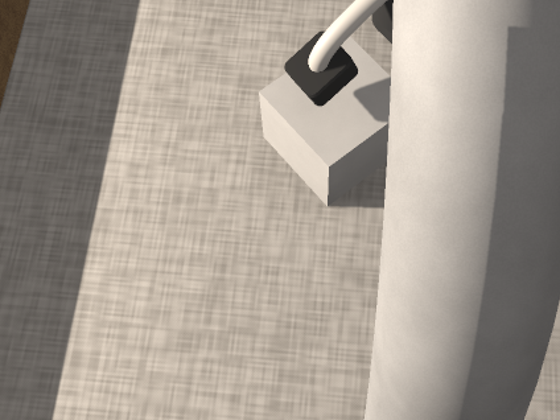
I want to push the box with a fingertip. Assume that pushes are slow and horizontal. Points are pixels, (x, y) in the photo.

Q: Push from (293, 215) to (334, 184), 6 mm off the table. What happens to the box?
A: It slides, and turns counterclockwise by about 15° (seen from above).
